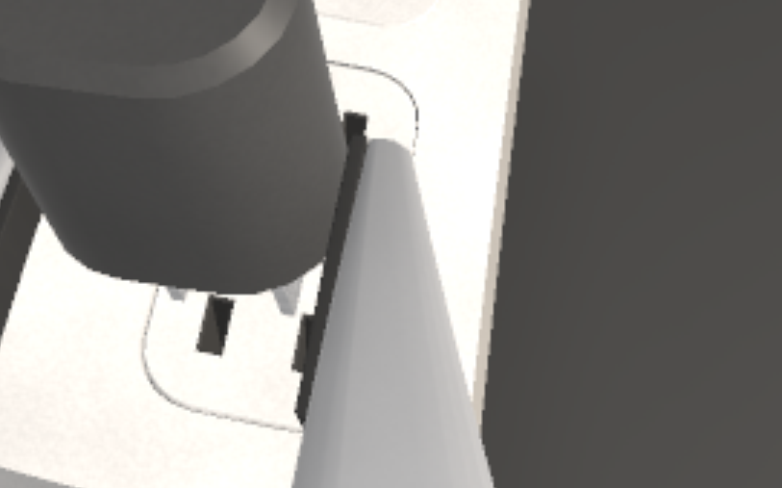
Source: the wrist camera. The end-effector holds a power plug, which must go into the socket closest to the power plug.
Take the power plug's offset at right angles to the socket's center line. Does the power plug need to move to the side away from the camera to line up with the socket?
Yes
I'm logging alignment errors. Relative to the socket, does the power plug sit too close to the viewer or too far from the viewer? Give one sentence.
It sits too close to the viewer.
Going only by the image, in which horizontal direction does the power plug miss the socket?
Leftward
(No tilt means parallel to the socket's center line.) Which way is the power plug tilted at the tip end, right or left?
Right
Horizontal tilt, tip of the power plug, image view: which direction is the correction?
Left
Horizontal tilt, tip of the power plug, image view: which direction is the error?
Right
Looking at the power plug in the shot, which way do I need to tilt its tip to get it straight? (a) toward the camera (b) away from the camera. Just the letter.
b
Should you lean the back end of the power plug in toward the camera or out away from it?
toward
